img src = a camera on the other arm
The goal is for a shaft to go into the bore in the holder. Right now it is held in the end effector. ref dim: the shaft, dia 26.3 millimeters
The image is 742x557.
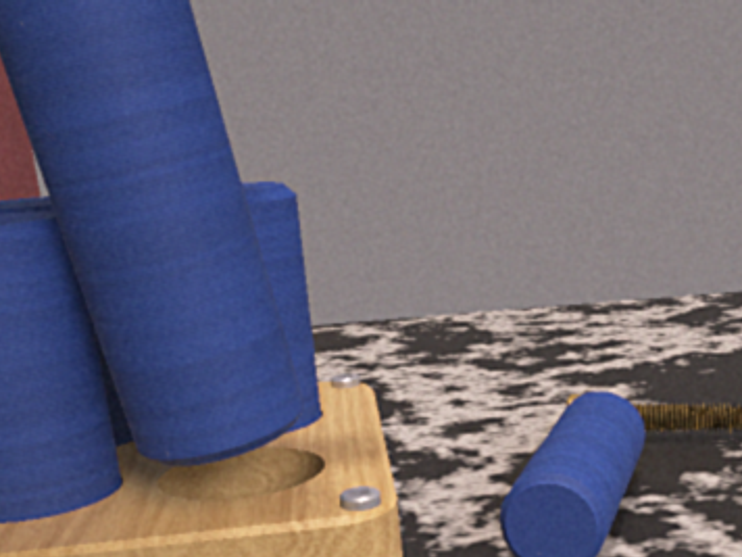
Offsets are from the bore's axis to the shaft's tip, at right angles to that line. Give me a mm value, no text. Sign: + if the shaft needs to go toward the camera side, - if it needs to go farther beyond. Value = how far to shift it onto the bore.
-5.0
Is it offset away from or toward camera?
Toward
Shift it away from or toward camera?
Away
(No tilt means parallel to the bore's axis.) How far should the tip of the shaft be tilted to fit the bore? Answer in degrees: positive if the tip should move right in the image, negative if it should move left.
-9°
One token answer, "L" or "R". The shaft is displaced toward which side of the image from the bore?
L
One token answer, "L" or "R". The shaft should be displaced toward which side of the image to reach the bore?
R
